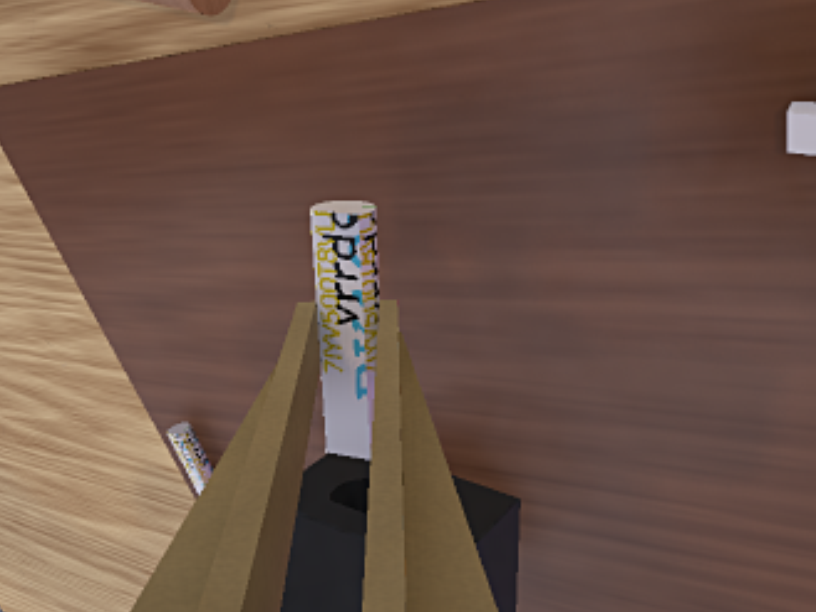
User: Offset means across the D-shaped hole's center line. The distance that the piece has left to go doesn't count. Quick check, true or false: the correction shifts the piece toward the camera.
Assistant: True
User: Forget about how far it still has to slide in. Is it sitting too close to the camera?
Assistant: No
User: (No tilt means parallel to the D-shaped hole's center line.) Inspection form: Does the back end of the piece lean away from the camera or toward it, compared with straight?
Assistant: The back end leans 4° away from the camera.
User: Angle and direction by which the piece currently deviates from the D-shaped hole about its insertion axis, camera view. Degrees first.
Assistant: 10° counterclockwise
